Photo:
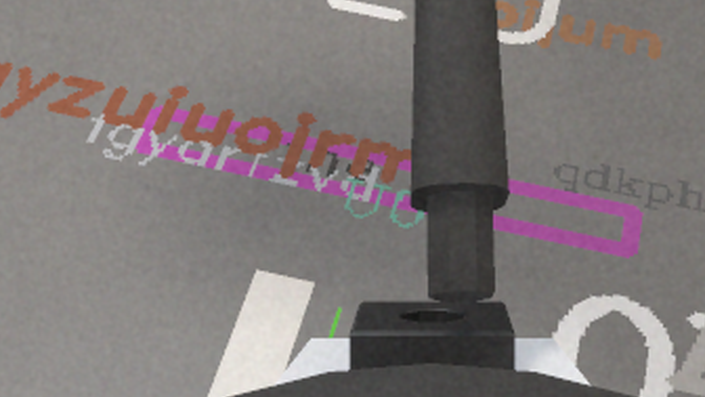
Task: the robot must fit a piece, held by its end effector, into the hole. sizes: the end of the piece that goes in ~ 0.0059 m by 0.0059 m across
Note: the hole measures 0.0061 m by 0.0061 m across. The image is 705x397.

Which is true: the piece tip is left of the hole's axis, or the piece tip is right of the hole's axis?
Right
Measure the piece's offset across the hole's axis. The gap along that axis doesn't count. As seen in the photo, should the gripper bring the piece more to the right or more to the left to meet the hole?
It should bring it more to the left.
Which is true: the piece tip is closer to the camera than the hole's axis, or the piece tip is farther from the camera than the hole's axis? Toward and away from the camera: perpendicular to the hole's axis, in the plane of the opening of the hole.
Closer
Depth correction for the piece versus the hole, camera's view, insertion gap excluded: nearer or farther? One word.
farther
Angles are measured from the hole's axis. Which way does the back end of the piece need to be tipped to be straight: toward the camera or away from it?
The back end needs to be tipped toward the camera.
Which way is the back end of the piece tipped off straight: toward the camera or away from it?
The back end is tipped away from the camera.
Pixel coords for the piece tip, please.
[461, 296]
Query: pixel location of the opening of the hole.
[432, 315]
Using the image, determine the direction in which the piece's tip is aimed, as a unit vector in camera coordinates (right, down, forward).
[0.02, 0.97, -0.25]
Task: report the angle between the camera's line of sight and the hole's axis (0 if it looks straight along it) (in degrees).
79 degrees
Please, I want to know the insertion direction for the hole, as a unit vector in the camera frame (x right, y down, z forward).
[0.00, 1.00, 0.10]
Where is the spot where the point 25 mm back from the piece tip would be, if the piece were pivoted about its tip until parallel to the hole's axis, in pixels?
[462, 13]
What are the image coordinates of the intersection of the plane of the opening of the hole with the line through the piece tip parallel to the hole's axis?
[461, 335]
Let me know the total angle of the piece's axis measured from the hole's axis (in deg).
20 degrees
